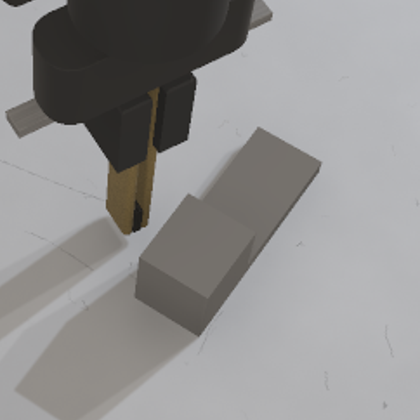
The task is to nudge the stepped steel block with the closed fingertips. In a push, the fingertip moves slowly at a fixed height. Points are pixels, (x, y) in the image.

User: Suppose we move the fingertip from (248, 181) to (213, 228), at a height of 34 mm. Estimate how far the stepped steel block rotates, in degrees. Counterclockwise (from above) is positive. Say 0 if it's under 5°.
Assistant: 0
